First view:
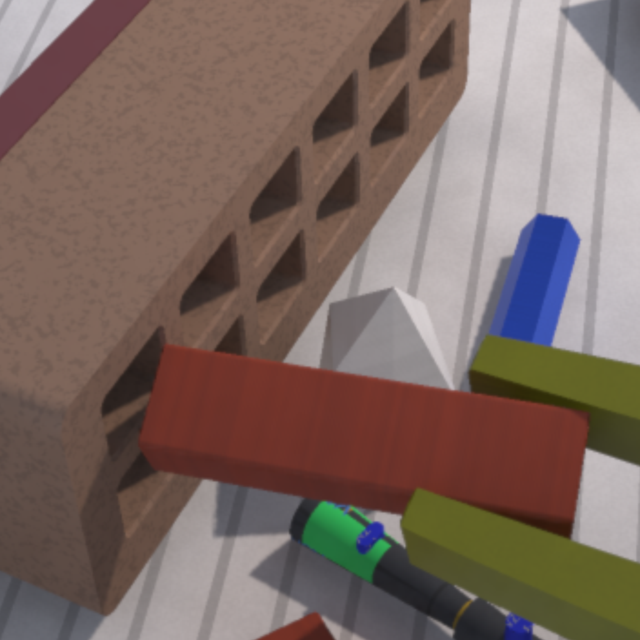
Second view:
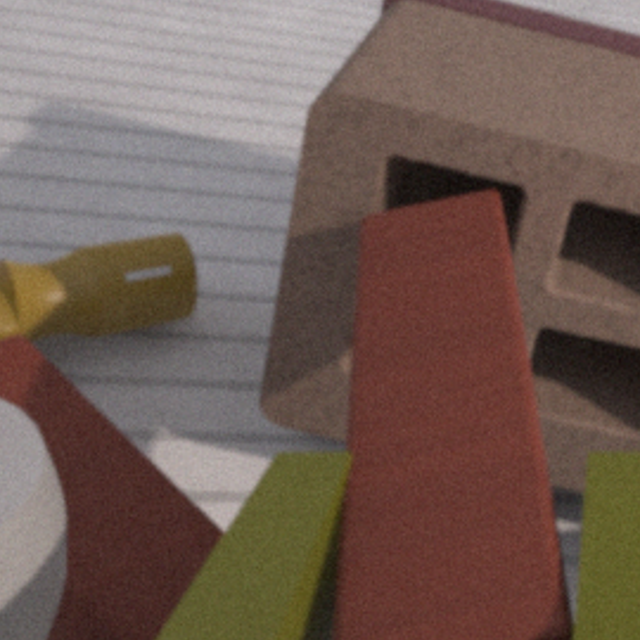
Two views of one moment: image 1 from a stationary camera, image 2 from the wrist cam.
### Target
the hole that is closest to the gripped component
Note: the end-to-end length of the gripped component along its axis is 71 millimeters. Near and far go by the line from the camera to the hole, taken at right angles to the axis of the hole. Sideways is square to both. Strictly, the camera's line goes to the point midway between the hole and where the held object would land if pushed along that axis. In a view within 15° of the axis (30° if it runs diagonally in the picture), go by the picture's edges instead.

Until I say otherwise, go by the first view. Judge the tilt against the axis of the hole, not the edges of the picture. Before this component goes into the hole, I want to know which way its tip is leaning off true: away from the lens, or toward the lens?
Toward the lens
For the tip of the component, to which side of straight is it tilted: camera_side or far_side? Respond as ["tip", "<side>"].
["tip", "camera_side"]
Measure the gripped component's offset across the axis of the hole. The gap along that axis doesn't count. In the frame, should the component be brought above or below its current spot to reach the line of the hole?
Above
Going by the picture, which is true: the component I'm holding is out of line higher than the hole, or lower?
lower
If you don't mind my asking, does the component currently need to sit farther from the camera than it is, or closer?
closer
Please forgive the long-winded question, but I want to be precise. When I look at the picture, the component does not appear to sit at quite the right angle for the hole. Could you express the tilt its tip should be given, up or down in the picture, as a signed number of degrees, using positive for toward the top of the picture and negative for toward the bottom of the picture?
+10°
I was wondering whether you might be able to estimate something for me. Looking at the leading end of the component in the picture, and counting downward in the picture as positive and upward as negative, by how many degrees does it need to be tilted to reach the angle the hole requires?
-10°
